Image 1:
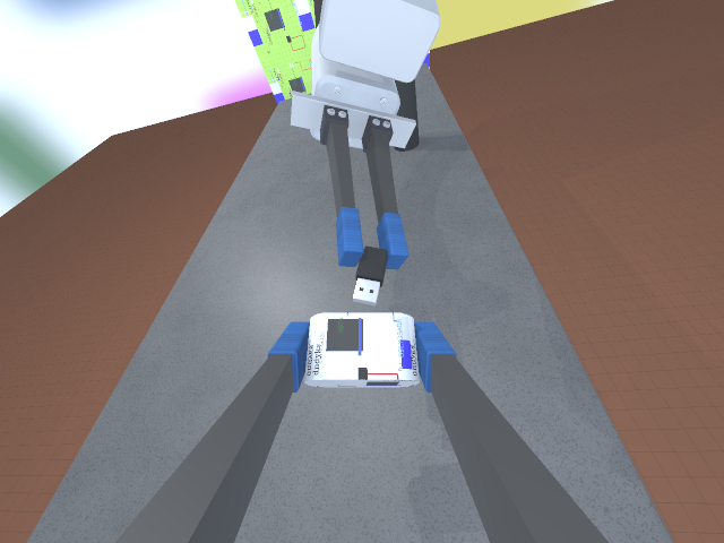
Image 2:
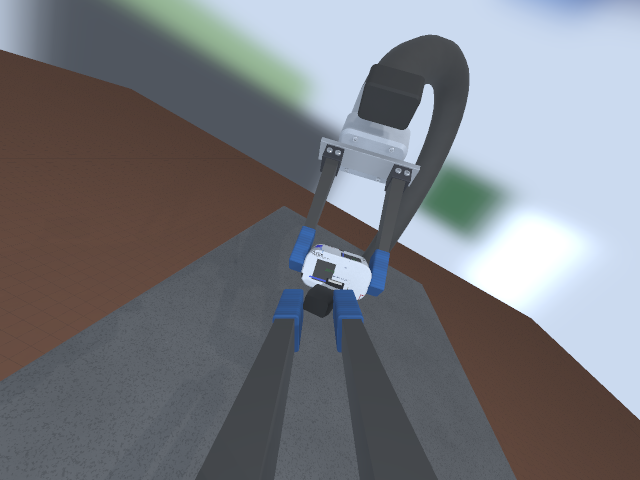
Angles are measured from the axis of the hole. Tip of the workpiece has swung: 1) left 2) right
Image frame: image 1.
1

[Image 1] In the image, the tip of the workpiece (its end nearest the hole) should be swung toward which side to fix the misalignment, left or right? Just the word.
right

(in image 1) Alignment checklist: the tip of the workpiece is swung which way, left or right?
left

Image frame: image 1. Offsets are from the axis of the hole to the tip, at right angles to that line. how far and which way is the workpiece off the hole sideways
2 mm right
